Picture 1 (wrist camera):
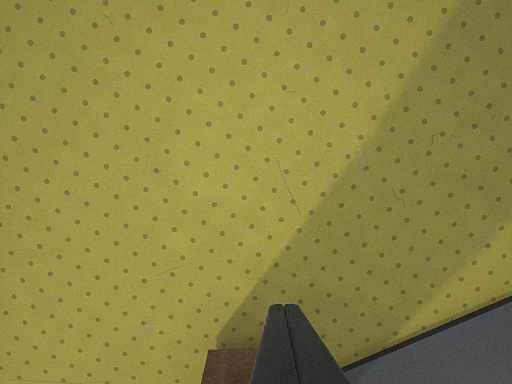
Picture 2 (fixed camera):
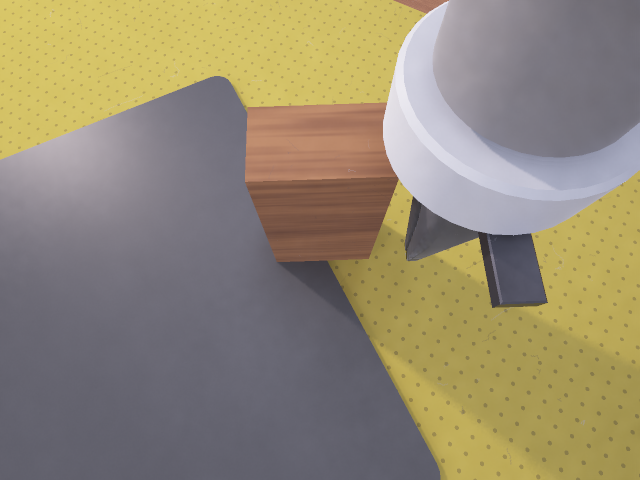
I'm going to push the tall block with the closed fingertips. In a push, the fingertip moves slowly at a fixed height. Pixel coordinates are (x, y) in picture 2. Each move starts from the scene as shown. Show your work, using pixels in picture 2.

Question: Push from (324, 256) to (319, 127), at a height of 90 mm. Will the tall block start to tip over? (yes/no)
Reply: Center of mass: (321, 199)
The push is 90 mm up, and the edge of the base is 16 mm past the center of mass.
Tipping takes table friction over about 0.2, and most tables have more.
Answer: yes

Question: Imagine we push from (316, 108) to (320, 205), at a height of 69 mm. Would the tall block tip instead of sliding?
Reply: Center of mass: (321, 199)
The push is 69 mm up, and the edge of the base is 16 mm past the center of mass.
Tipping takes table friction over about 0.2, and most tables have more.
Answer: Yes.
